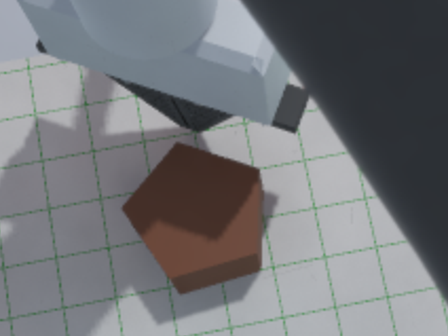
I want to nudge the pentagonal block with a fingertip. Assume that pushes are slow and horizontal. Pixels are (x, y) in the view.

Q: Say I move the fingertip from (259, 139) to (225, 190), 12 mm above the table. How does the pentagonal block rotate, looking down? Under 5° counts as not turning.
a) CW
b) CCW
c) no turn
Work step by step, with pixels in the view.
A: In the view, it goes mostly down.
The center of mass is at (201, 220).
The push's line passes through the center of mass.
Pushing down, through the center of mass, slides it with almost no turn.
Answer: c
